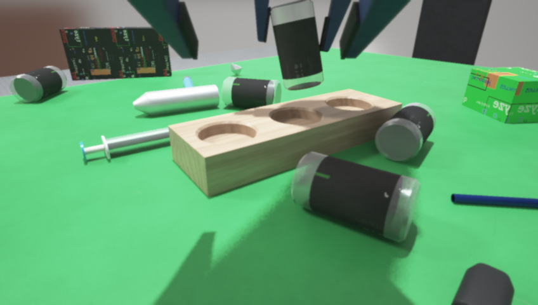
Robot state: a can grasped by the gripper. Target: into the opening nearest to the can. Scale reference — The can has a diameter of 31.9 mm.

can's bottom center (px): (304, 85)
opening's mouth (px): (296, 115)
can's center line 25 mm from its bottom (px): (298, 53)
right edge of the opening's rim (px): (321, 116)
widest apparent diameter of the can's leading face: 36 px
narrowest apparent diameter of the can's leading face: 6 px
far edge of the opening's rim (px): (296, 107)
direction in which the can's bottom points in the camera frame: [0.20, 0.91, 0.35]
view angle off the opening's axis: 71°
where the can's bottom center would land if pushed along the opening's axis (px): (302, 111)
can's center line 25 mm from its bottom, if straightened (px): (306, 53)
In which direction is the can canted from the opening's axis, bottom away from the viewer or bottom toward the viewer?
toward
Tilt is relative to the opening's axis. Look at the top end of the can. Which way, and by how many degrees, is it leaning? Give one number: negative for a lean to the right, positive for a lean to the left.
+12°
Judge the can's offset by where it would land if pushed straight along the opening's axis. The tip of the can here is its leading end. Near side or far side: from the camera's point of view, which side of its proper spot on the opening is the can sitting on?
Far side
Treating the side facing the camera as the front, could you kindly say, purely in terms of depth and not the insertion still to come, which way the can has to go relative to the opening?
Toward the front
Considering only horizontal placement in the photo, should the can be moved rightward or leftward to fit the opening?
It should be moved leftward.
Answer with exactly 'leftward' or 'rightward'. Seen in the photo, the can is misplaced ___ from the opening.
rightward
